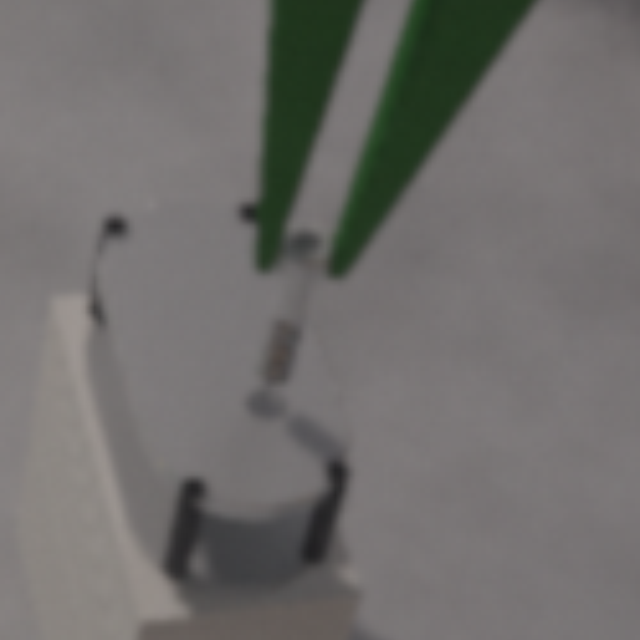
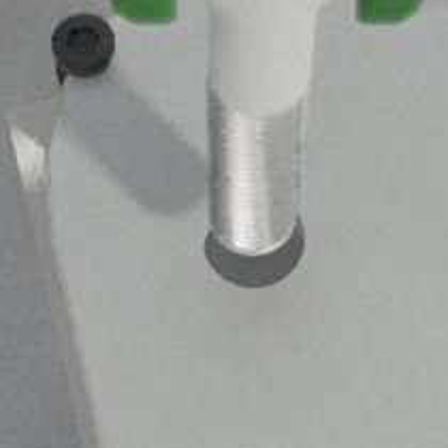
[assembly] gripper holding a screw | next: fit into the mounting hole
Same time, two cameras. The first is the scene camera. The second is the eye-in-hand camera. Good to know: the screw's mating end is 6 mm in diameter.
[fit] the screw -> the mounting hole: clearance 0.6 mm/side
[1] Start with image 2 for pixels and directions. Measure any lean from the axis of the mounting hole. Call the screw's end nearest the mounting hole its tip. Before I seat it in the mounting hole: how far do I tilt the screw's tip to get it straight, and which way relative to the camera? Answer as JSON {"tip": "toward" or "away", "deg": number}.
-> {"tip": "away", "deg": 6}
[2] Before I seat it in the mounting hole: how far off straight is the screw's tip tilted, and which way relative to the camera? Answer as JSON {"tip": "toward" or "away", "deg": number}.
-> {"tip": "toward", "deg": 6}
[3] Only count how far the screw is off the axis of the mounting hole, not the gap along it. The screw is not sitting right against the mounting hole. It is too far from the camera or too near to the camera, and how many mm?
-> Too near to the camera, by 1 mm.
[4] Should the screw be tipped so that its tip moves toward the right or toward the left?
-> Its tip should move toward the right.
